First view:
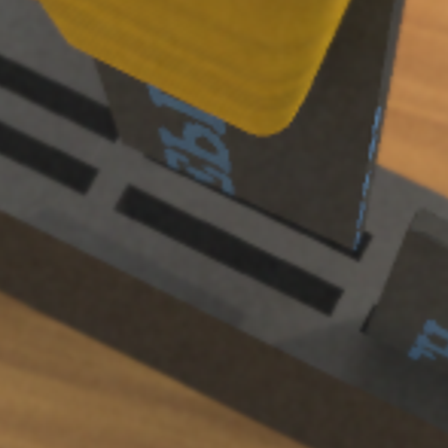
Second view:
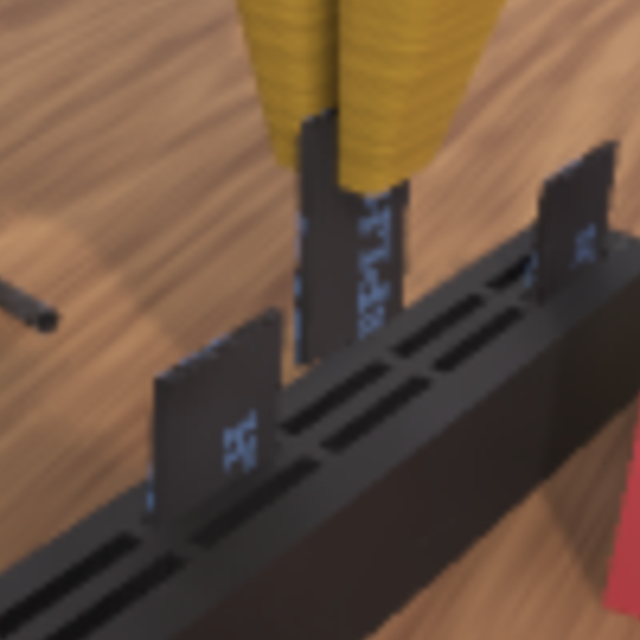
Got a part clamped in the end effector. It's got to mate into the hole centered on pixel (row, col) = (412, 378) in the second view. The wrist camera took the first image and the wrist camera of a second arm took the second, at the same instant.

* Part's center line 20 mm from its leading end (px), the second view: [355, 193]
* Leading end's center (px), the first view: [241, 187]
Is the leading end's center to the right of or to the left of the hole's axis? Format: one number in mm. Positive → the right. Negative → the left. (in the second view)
-5
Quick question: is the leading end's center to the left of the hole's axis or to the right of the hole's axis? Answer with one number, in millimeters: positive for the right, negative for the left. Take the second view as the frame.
-5
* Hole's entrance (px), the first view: [257, 195]
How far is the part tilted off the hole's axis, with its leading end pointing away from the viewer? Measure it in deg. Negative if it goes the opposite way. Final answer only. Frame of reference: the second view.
-5
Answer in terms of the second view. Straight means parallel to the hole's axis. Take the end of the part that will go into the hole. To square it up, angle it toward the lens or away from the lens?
Away from the lens
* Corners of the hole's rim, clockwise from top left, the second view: [316, 445], [415, 374], [436, 382], [338, 454]
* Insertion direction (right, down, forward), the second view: [-0.02, 0.86, 0.51]
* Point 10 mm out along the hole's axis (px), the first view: [261, 132]
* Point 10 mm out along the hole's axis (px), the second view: [386, 345]
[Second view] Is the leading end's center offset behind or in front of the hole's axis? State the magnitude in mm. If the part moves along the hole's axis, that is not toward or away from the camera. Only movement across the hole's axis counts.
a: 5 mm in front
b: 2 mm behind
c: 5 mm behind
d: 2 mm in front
b
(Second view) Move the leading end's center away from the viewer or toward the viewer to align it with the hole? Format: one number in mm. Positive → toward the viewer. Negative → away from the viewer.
2
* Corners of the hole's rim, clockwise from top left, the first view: [157, 130], [374, 235], [359, 262], [142, 156]
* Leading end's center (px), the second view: [350, 339]
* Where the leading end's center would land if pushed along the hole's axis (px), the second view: [343, 401]
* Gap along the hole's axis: 9 mm
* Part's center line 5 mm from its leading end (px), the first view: [238, 156]
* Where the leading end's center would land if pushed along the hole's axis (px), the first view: [239, 239]
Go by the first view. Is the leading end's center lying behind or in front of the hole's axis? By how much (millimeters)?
In front, 5 mm
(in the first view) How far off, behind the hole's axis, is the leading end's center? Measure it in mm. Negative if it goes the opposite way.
-5
